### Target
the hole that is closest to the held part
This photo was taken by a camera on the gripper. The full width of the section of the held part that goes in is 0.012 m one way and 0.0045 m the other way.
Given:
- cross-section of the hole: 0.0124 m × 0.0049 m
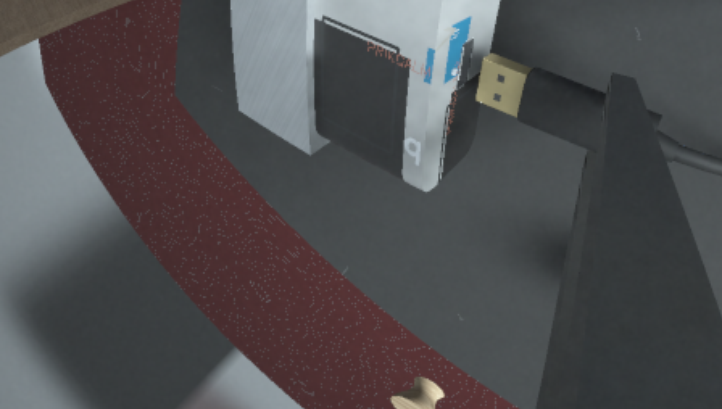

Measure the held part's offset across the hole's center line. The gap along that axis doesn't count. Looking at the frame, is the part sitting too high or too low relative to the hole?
Too low
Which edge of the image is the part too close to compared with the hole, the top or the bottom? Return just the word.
bottom
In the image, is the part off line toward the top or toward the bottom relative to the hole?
Toward the bottom
